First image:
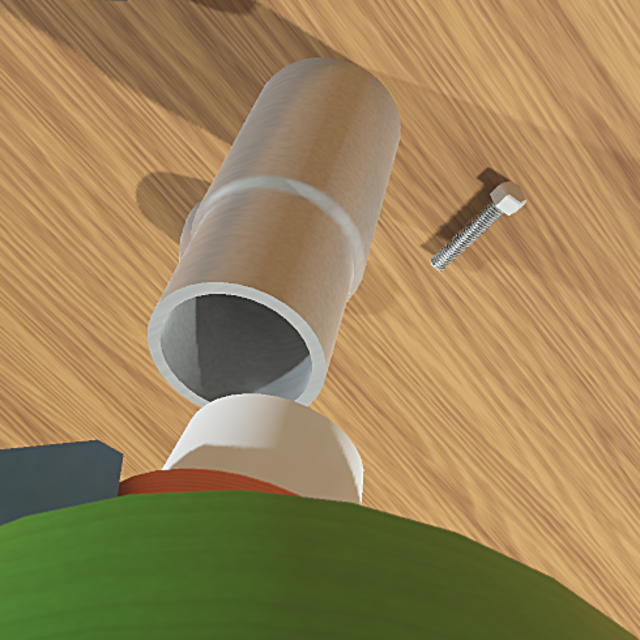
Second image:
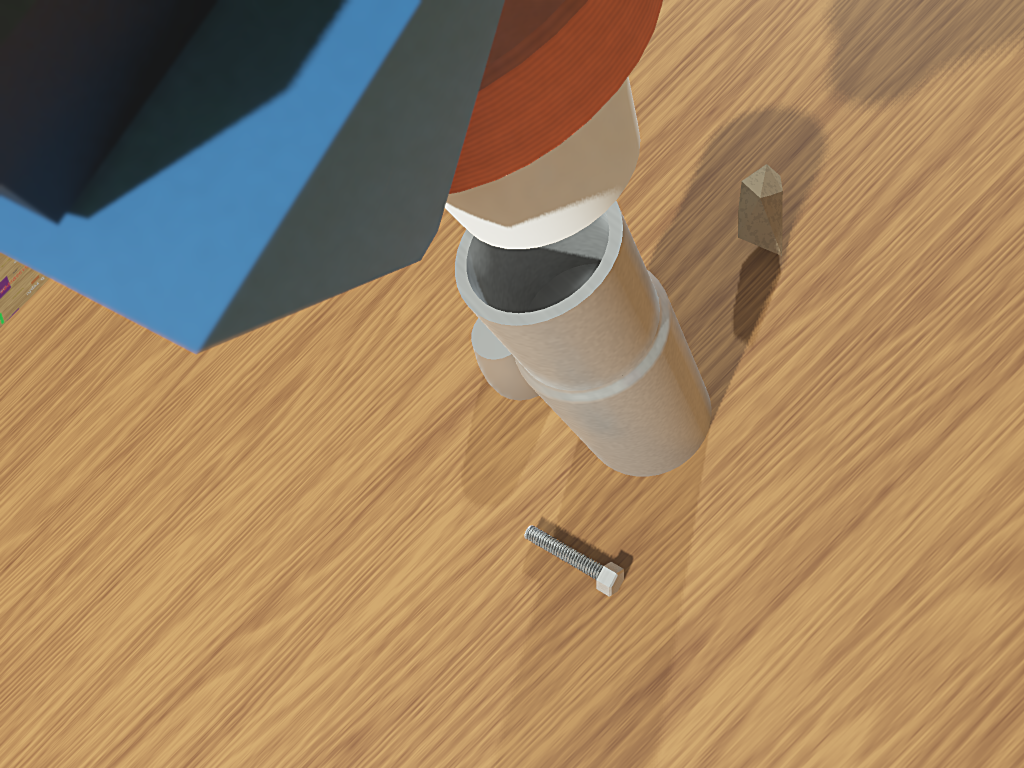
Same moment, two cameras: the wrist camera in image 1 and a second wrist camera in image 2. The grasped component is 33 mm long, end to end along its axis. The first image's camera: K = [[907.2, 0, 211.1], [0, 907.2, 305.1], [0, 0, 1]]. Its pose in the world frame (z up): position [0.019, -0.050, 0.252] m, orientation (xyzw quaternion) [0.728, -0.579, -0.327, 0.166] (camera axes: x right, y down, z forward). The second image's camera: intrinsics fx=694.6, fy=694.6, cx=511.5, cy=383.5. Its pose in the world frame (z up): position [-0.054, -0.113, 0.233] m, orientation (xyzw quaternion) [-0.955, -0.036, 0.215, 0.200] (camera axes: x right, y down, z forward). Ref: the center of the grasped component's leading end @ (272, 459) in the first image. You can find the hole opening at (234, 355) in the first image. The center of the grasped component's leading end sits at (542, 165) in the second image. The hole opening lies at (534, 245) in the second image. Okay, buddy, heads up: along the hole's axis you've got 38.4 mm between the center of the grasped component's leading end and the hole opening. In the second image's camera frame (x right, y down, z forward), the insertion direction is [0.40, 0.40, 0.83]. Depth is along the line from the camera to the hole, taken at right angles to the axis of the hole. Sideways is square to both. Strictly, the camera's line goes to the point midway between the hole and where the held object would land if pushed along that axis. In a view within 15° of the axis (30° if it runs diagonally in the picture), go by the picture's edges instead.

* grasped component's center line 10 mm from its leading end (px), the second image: (515, 115)
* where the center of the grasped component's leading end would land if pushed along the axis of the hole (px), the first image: (320, 306)
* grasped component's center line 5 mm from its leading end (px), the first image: (264, 484)
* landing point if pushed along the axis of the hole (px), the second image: (615, 298)
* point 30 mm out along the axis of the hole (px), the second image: (470, 147)
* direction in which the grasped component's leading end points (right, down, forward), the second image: [0.40, 0.40, 0.83]
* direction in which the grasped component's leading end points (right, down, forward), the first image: [0.28, -0.62, 0.73]
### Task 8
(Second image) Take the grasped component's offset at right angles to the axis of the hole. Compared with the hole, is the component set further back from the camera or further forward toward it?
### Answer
Further forward
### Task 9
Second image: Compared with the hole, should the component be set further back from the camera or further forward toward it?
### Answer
Further back
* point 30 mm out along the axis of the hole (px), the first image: (190, 466)
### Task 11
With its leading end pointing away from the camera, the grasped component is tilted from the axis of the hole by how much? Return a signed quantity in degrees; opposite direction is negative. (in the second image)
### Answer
0.0
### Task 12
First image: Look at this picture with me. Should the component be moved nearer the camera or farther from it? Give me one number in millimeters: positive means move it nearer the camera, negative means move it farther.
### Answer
-20.1 mm
